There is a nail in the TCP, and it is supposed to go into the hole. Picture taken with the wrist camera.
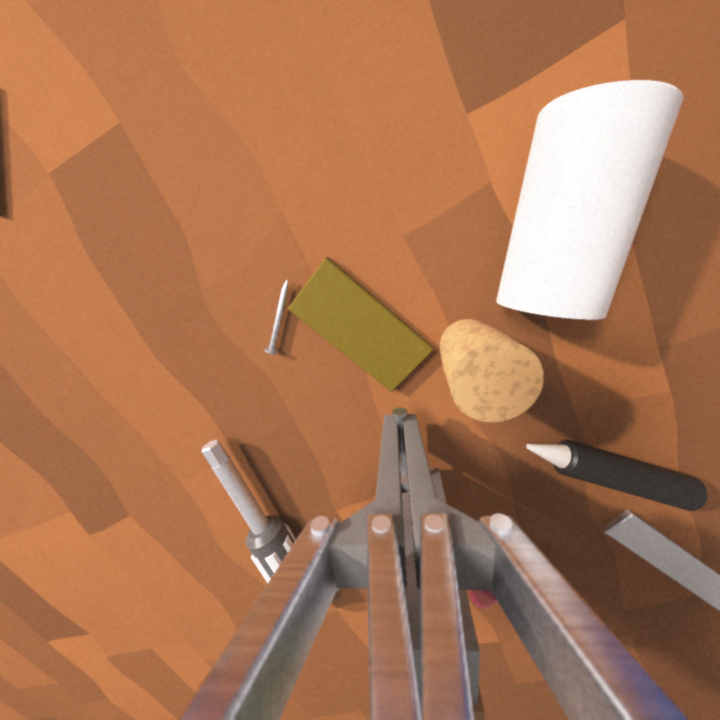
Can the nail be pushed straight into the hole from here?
Yes. It's lined up and straight, so guide it straight in.
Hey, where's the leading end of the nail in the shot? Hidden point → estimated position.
(404, 476)
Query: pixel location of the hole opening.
(403, 488)
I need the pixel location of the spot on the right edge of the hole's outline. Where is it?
(409, 488)
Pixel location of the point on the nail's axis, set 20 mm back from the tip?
(401, 435)
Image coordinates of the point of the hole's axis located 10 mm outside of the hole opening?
(402, 469)
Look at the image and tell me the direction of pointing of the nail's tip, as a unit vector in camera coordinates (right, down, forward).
[0.11, 0.93, 0.34]
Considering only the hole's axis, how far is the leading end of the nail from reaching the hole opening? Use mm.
6.0 mm
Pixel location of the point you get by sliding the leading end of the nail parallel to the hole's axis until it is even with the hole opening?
(405, 487)
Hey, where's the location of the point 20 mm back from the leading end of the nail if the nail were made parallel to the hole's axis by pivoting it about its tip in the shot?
(401, 435)
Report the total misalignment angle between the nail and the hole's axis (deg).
0
